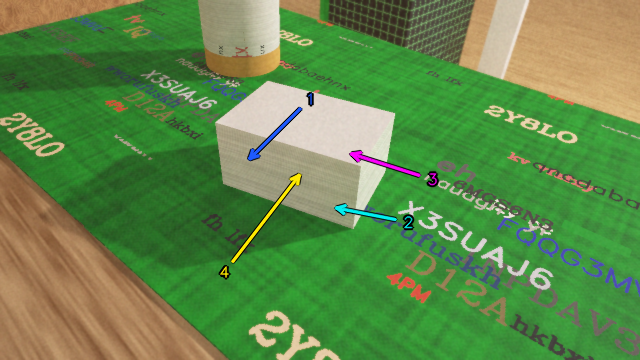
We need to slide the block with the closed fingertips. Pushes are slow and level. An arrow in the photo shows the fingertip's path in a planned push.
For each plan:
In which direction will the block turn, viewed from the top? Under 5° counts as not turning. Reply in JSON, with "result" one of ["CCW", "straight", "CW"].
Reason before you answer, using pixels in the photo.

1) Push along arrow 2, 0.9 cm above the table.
Center of mass: (307, 149)
Path: (395, 219) to (336, 208)
Looking along the push, its line passes 2.7 cm left of the center of mass.
Pushing on the left turns it clockwise.
Answer: {"result": "CW"}
